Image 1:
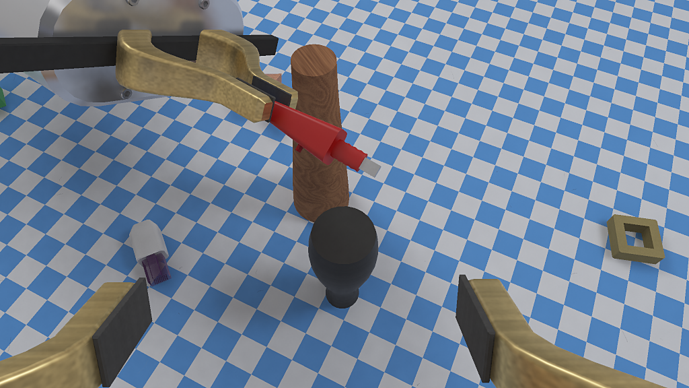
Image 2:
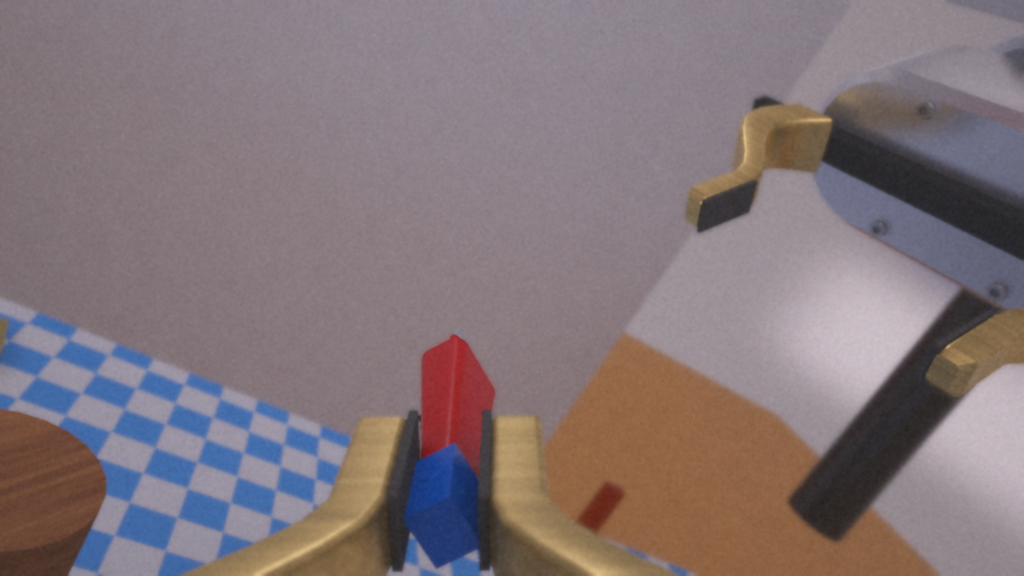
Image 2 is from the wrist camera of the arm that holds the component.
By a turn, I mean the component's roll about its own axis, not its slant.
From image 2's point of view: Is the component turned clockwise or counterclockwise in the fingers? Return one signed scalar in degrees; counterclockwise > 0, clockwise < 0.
28
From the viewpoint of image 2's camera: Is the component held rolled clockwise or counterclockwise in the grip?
counterclockwise
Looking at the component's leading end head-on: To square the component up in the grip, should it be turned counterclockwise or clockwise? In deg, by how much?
counterclockwise, 28°
